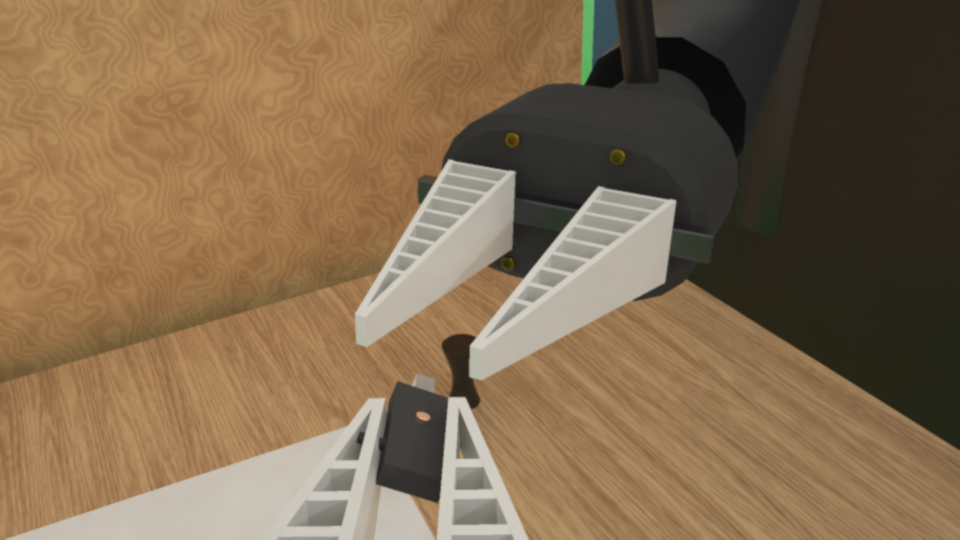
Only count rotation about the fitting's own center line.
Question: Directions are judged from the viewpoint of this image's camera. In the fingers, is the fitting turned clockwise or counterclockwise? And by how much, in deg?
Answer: 23° clockwise
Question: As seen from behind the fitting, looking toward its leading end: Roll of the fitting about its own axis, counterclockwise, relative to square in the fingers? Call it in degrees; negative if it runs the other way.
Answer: -23
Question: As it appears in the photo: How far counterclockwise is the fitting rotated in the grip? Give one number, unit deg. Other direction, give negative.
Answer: -23
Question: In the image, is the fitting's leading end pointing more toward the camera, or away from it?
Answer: away
